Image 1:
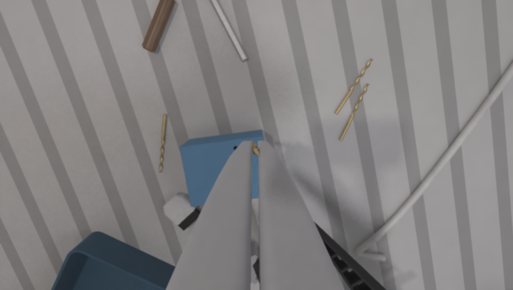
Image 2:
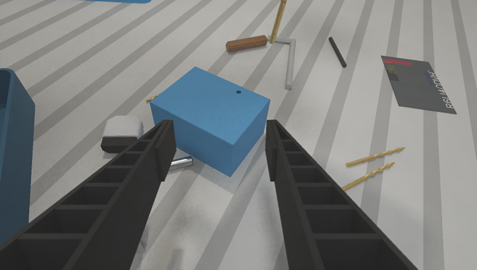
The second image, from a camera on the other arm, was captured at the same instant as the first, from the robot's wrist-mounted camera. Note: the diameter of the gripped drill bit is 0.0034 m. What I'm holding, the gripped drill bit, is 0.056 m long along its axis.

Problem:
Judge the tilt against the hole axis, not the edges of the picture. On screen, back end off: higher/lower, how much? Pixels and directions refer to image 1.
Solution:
Higher, 7°

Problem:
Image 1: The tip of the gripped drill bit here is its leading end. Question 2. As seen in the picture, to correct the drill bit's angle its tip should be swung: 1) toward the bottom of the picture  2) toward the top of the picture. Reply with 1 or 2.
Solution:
2

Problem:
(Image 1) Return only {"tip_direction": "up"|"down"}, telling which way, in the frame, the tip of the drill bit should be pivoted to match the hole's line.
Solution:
{"tip_direction": "up"}

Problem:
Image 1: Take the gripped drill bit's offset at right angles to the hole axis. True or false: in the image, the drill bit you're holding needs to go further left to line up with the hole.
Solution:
True

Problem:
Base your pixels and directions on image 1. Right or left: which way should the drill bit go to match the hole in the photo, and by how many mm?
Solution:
Left, 13 mm

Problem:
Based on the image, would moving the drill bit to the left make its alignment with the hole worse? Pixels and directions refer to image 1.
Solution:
No

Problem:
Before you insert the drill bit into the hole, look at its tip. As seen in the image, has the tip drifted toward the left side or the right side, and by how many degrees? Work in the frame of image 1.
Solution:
The left side, 3 degrees

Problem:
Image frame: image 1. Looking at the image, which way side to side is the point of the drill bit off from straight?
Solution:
Left

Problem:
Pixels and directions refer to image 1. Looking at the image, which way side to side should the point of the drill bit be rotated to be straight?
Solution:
Right

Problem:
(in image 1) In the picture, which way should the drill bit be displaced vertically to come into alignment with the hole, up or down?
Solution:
Down

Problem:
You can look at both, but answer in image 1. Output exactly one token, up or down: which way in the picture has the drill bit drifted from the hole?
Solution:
up

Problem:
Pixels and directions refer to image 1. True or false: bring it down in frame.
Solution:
True
